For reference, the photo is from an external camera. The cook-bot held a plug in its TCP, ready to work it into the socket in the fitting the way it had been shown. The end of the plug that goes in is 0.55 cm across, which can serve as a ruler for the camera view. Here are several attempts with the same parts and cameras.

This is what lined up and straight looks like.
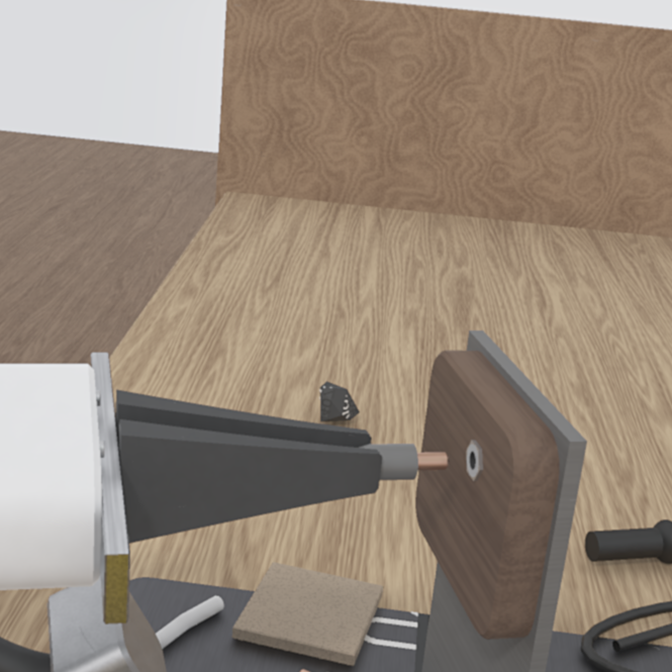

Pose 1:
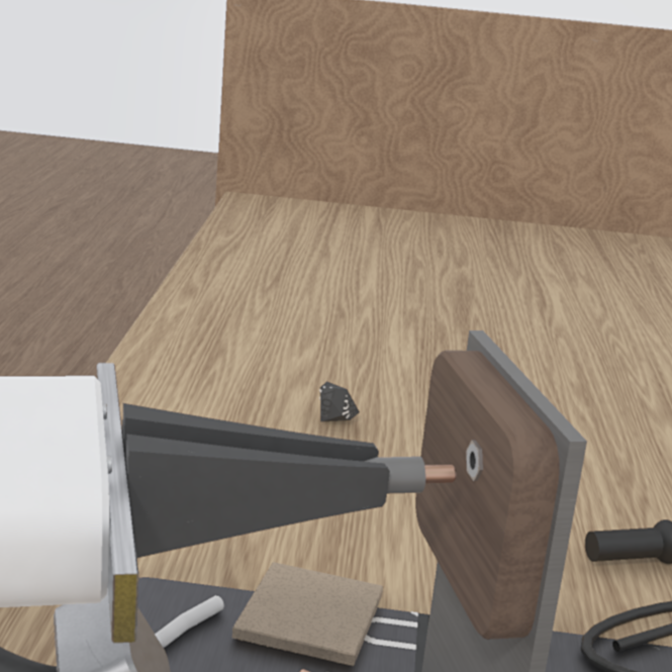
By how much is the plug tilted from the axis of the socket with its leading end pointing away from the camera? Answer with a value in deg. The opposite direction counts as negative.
-0.2
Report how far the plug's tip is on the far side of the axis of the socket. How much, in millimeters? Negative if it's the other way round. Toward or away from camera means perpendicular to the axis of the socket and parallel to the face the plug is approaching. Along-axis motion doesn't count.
-1
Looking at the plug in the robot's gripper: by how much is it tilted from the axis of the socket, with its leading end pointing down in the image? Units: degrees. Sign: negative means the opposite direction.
-0.4

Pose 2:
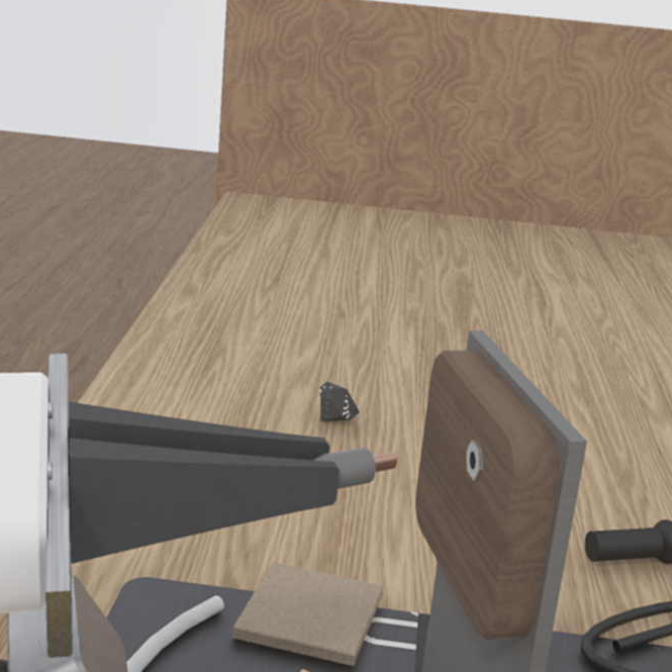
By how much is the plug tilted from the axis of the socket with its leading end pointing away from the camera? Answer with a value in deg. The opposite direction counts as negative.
20.1
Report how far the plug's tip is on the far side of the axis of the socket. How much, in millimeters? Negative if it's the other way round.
7
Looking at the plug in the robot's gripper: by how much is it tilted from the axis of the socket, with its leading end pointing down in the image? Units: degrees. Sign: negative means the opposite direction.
-7.7

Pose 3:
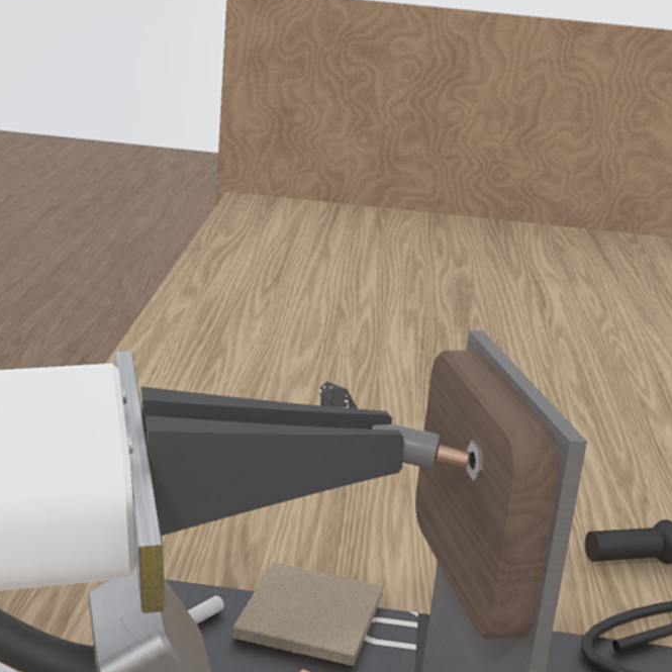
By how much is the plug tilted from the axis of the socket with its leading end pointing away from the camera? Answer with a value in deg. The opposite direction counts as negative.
-14.4
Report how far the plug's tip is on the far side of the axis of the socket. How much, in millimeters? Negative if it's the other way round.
0
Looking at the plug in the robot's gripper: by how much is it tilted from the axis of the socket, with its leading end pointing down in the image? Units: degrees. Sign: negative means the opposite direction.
14.5
